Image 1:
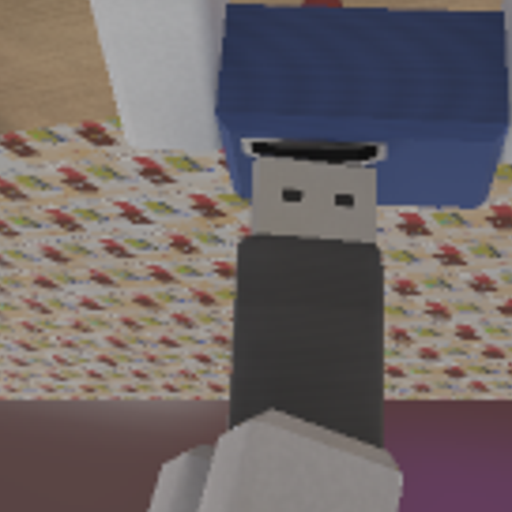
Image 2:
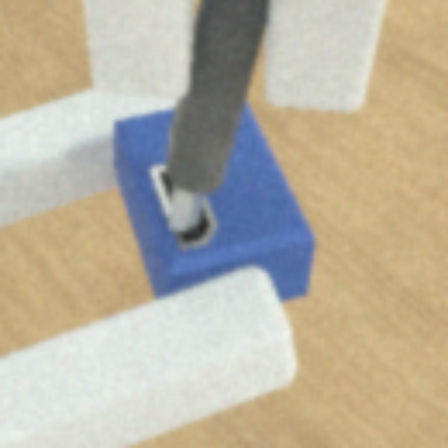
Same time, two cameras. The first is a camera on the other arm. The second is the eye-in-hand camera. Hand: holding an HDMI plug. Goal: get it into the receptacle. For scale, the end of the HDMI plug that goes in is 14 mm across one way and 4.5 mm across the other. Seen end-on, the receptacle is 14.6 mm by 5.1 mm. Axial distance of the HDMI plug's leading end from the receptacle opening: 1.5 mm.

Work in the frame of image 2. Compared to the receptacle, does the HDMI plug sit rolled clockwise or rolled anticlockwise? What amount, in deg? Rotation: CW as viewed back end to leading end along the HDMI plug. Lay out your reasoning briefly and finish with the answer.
Across its leading end, its midline runs from [171, 194] to [199, 200]
Matched to the receptacle, that would run from [171, 199] to [198, 195]
So it's rolled about 22° clockwise
Final answer: clockwise, 22 degrees
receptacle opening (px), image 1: [314, 152]
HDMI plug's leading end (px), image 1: [312, 164]
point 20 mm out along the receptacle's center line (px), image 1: [305, 326]
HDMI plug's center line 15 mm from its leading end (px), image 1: [309, 298]
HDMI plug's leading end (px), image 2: [185, 197]
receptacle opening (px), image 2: [185, 203]
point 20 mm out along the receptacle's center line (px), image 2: [187, 114]
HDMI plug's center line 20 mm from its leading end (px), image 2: [209, 102]
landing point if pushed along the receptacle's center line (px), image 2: [185, 203]
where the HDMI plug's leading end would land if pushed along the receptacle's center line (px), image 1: [313, 151]
